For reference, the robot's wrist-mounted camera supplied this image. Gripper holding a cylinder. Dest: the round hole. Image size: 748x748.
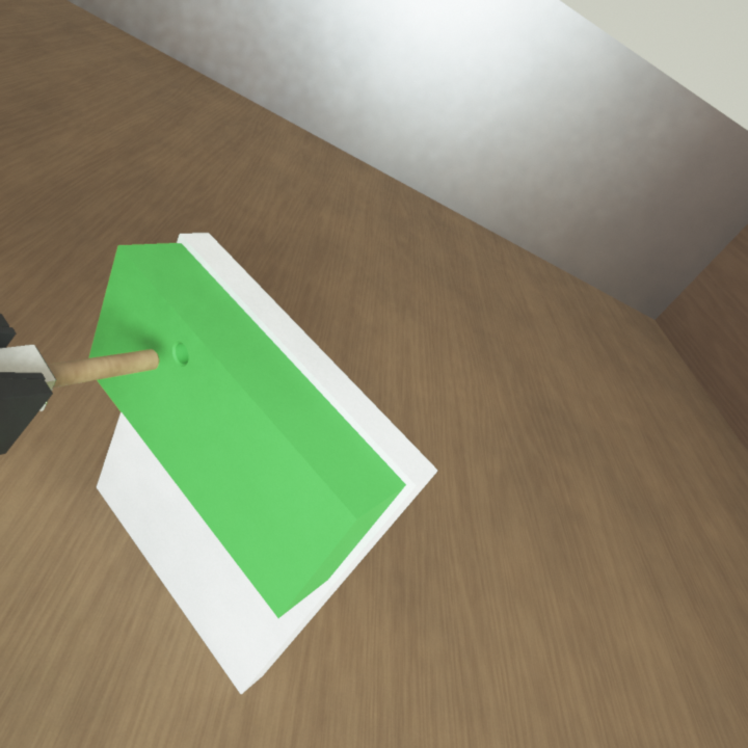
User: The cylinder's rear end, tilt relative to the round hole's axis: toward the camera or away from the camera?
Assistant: toward
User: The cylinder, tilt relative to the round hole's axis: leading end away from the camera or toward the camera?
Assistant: away
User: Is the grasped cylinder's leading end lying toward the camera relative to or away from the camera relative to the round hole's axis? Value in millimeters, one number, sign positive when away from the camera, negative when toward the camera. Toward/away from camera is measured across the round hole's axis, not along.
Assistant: 0
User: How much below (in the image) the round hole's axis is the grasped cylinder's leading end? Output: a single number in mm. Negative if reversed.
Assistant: 0
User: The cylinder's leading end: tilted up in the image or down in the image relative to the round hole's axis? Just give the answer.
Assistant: down
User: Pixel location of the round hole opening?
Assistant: [180, 354]
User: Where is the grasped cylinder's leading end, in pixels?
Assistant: [155, 358]
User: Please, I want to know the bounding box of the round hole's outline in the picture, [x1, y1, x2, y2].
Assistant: [173, 343, 187, 364]
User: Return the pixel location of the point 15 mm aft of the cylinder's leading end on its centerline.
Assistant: [90, 369]
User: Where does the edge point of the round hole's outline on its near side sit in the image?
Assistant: [186, 352]
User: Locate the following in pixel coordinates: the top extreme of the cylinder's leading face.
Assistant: [153, 352]
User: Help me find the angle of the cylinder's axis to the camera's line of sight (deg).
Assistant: 56
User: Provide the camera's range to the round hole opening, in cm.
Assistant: 13.9 cm
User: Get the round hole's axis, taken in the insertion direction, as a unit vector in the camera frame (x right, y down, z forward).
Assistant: [0.58, -0.22, 0.78]
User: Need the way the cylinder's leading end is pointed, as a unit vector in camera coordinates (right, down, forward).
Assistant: [0.56, -0.16, 0.81]
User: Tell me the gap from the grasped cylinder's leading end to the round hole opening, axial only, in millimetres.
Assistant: 7
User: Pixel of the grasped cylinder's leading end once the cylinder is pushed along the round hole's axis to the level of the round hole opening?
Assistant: [180, 353]
